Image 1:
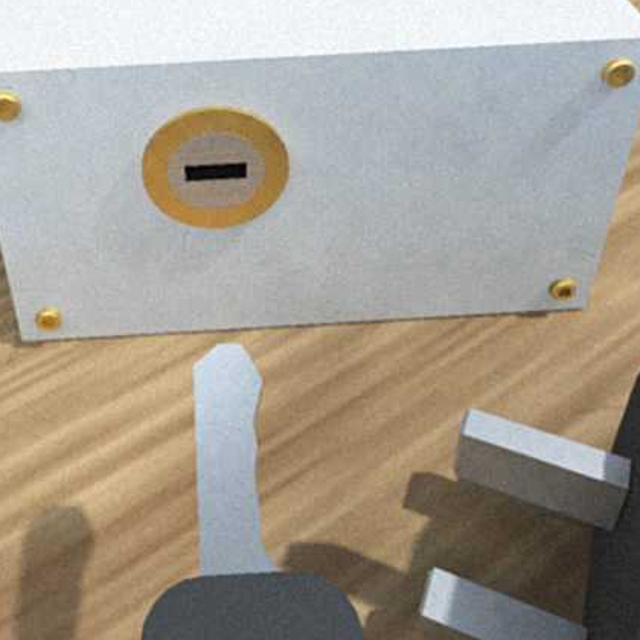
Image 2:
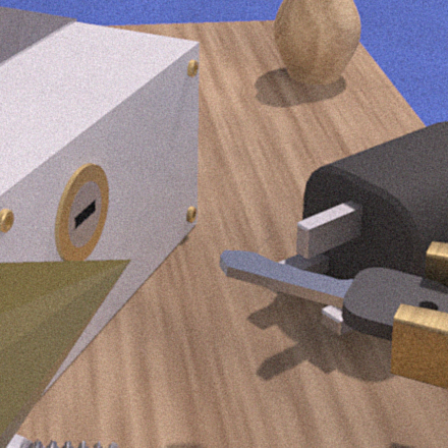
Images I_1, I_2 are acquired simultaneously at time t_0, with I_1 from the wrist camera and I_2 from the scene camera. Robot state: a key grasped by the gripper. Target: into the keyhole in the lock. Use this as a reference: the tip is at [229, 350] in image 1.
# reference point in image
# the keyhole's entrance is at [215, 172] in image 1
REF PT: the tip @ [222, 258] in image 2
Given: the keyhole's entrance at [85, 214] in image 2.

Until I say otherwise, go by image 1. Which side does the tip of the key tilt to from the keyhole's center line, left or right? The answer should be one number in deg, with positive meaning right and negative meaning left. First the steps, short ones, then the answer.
Tip at [229, 350]
30 mm back along its center line: [248, 599]
If it were straight, that would be at [247, 592]
The difference has a component of 0.4 px right
At about 10.43 px/mm, that's 0.4 / 10.43 = 0.0 mm
Its tail end leans asin(0.0 / 30) = 0° that way
Answer: 0

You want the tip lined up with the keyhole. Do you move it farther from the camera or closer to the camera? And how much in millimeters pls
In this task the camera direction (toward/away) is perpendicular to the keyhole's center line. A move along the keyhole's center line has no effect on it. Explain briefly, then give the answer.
Image 1: tip at [229, 350], keyhole at [215, 172]
Image 2: tip at [222, 258], keyhole at [85, 214]
Let g be the gap along the axis, d the offset away from image 1's camera, and s the offset to the right in image 1
s ≈ 0.0 mm
In image 1 it looks 22.2 mm out along the axis: 0.6 g + 0.8 d = 22.2
In image 2 it looks 30.4 mm out along the axis: 0.9 g + 0.24 d + 0.36 s = 30.4
Solving: g = 33.0 mm, d = 3.0 mm
Answer: closer, 3.0 mm

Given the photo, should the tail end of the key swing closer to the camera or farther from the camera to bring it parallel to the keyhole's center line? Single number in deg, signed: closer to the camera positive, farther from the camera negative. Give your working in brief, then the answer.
If it were straight, the key would be seen about 48° from end-on
It's seen about 51° from end-on
Its tail end leans 51 - 48 = 3° farther from the camera, so its tip points closer to the camera
Answer: 3

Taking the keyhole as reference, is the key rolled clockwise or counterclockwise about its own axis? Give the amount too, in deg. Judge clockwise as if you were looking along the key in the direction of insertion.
clockwise, 1 degree
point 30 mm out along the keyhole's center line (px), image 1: [226, 315]
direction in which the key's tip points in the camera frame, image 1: [-0.05, -0.59, 0.81]
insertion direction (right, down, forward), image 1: [-0.04, -0.55, 0.83]
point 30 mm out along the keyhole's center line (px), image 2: [209, 242]
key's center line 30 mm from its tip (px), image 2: [357, 294]
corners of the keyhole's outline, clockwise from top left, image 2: [74, 217], [95, 198], [95, 211], [74, 230]
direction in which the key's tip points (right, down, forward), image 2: [-0.92, -0.22, 0.32]
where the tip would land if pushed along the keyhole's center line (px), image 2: [85, 226]
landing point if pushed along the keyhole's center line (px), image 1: [217, 188]
